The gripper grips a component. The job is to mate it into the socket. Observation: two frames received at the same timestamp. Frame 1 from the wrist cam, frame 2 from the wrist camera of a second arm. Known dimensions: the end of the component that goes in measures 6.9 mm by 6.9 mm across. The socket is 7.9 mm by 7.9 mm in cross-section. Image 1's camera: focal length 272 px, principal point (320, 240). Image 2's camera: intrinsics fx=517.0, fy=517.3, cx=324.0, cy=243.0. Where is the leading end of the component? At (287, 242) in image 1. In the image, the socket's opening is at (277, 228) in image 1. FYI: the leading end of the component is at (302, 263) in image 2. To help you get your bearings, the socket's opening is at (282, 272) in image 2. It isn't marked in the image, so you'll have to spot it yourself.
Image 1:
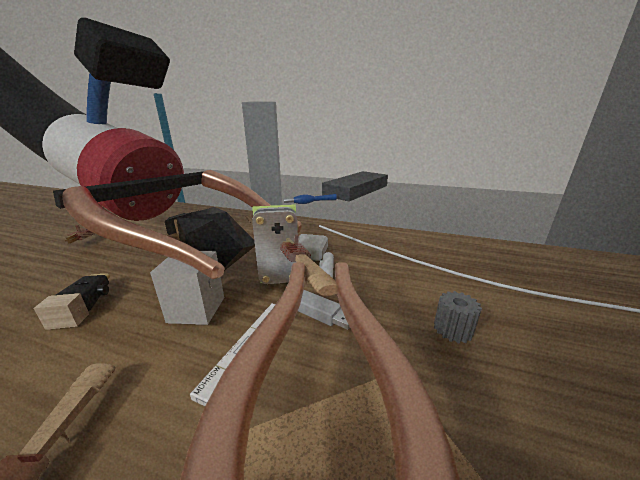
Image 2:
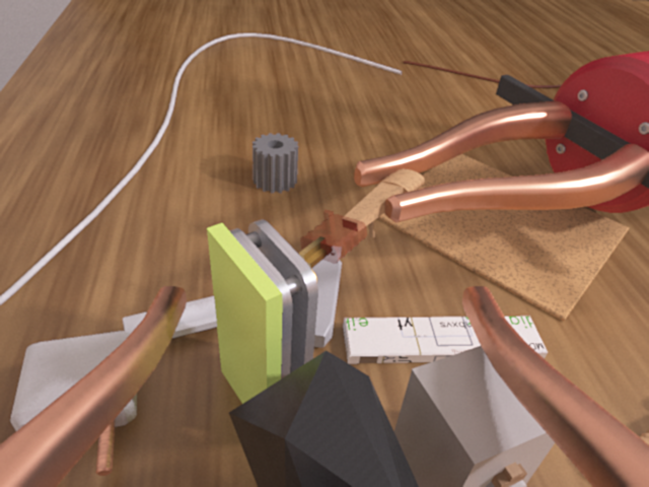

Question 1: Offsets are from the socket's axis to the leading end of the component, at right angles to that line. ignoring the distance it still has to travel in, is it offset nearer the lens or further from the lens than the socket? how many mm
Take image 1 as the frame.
further from the lens, 7 mm

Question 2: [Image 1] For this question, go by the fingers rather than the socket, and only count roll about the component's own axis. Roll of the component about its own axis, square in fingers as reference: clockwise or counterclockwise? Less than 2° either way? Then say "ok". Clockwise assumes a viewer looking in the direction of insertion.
clockwise

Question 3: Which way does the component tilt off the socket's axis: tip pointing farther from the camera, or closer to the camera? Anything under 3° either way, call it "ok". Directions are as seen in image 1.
ok

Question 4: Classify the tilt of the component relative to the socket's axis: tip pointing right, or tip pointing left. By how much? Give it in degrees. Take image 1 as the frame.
left, 17°

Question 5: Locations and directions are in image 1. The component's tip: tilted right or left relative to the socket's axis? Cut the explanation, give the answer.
left

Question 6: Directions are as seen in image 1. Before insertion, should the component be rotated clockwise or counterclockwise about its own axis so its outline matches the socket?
counterclockwise

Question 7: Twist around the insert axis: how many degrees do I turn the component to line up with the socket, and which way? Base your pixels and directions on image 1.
12°, counterclockwise
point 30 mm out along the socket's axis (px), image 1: (278, 246)
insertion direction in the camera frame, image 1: [-0.15, -0.41, 0.90]
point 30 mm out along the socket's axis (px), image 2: (363, 238)
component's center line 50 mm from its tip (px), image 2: (387, 194)
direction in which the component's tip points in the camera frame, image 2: [-0.61, 0.49, -0.62]
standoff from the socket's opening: 11 mm
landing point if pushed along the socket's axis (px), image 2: (272, 275)
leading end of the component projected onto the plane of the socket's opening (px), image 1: (286, 236)

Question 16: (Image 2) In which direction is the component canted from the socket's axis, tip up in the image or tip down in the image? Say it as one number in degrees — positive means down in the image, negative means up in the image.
13

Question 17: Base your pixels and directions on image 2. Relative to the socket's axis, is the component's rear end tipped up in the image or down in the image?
up
